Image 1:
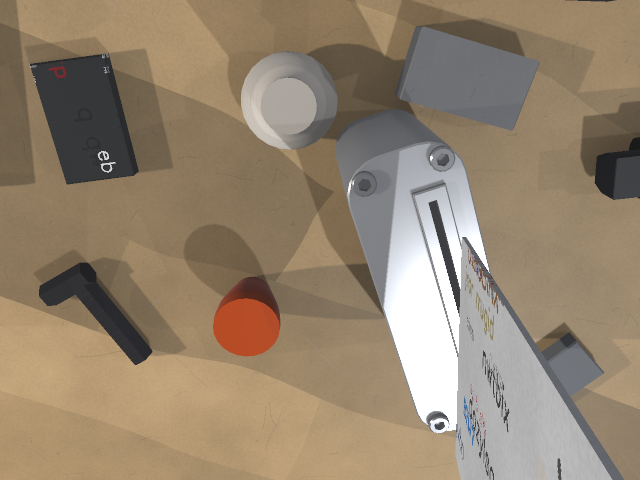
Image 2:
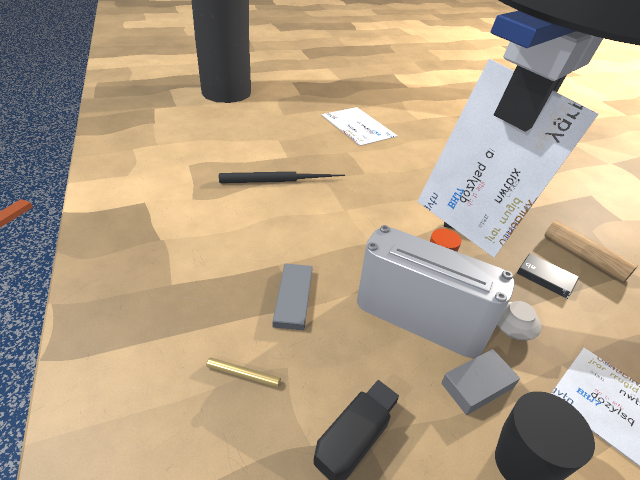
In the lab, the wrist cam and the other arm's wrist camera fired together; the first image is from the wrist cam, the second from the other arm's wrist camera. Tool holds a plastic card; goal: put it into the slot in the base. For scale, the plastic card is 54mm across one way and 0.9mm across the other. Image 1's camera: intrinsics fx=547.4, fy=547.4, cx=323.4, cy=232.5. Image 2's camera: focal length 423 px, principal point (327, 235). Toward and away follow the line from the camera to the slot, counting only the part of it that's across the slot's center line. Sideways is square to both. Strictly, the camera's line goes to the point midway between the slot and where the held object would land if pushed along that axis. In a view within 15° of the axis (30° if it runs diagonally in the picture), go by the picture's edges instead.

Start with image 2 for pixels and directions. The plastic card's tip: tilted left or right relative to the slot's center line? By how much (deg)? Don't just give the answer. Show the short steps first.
Tip at (454, 228)
50 mm back along its center line: (499, 153)
If it were straight, that would be at (480, 150)
The difference has a component of 18.9 px right
At about 2.11 px/mm, that's 18.9 / 2.11 = 9.0 mm
Its rear end leans asin(9.0 / 50) = 10° that way, so its tip points left
Answer: Left, 10°

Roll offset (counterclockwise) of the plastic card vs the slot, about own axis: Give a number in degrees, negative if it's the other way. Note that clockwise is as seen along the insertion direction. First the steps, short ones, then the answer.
Across its tip, its midline runs from (419, 202) to (492, 256)
Matched to the slot, that would run from (414, 207) to (495, 250)
So it's rolled about 16° clockwise
Answer: -16

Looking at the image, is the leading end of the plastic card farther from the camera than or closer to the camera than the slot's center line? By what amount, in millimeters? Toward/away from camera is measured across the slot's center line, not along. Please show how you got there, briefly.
Image 2: tip at (454, 228), slot at (439, 266)
Image 1: tip at (460, 350), slot at (457, 292)
Let g be the gap along the axis, d the offset away from image 2's camera, and s the offset to the right in image 2
s ≈ 0.8 mm
In image 2 it looks 23.0 mm out along the axis: 0.75 g + 0.66 d = 23.0
In image 1 it looks -5.9 mm across the axis (right is positive): -0.99 d + 0.15 s = -5.9
Solving: g = 25.3 mm, d = 6.1 mm
Answer: Farther, 6.1 mm

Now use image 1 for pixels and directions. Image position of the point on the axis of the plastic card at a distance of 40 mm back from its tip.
(496, 460)

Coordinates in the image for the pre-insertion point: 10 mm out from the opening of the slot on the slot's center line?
(467, 311)

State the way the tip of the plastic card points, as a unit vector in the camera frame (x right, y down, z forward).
[0.10, -0.23, 0.97]

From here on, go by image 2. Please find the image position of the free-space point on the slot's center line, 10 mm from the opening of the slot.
(443, 253)

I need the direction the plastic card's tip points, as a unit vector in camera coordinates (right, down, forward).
[-0.26, 0.73, 0.63]

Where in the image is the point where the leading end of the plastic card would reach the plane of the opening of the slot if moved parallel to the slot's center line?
(443, 260)

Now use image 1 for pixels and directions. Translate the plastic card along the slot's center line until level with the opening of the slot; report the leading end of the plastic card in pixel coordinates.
(435, 298)
